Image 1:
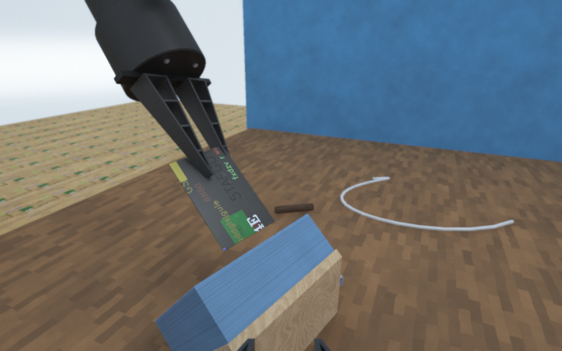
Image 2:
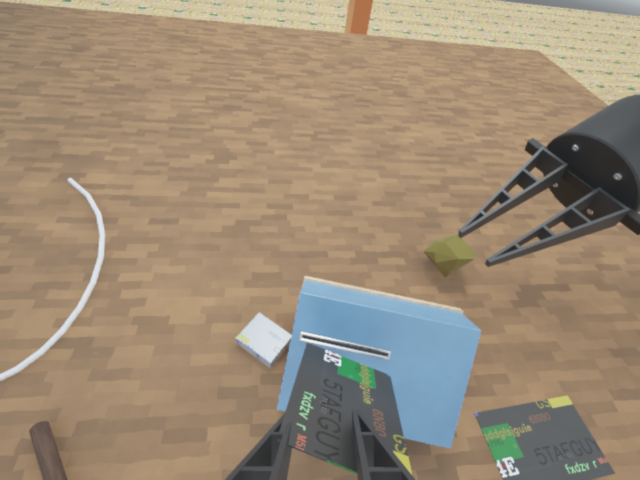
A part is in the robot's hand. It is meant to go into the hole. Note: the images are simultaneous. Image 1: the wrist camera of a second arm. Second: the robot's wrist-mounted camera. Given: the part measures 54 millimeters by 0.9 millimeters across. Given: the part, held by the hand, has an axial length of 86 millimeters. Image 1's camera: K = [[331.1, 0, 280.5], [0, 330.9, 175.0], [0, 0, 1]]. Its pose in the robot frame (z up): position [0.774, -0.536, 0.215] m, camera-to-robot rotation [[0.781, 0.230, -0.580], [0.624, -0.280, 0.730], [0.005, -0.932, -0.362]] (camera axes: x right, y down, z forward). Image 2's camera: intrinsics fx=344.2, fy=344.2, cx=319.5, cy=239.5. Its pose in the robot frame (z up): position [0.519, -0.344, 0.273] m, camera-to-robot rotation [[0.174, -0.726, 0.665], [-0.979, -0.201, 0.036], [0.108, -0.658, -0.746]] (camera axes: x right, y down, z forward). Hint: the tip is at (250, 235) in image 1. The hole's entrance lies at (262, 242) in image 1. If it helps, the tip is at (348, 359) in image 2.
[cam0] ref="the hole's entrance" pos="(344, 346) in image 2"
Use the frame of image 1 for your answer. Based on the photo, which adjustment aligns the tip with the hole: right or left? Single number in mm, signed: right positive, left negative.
+4
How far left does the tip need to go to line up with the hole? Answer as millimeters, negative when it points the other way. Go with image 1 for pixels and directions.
-4
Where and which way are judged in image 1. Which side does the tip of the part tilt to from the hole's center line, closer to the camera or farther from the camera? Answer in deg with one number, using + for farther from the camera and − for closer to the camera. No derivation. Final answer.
-2
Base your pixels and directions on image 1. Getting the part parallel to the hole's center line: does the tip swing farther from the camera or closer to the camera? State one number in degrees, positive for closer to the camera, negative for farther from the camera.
-2
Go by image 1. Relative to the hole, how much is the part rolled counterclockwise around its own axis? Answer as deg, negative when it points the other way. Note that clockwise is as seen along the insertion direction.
-9
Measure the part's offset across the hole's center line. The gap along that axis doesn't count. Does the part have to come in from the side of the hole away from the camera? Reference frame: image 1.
Yes
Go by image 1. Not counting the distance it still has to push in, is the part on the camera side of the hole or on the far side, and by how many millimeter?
On the far side, 1 mm.
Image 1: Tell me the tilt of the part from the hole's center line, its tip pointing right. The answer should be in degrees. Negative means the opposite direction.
0
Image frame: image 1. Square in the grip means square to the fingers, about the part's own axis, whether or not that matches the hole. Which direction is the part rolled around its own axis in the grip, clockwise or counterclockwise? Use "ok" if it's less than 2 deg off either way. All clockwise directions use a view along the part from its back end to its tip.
clockwise
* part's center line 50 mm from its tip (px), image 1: (218, 186)
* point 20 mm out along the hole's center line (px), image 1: (248, 222)
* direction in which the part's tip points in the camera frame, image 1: [0.57, 0.79, -0.23]
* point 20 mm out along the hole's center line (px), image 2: (345, 360)
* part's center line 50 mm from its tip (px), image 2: (347, 408)
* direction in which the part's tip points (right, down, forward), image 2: [0.09, -0.12, 0.99]
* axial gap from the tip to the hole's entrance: 10 mm
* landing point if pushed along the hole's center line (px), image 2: (347, 352)
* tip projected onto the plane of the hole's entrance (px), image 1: (257, 245)
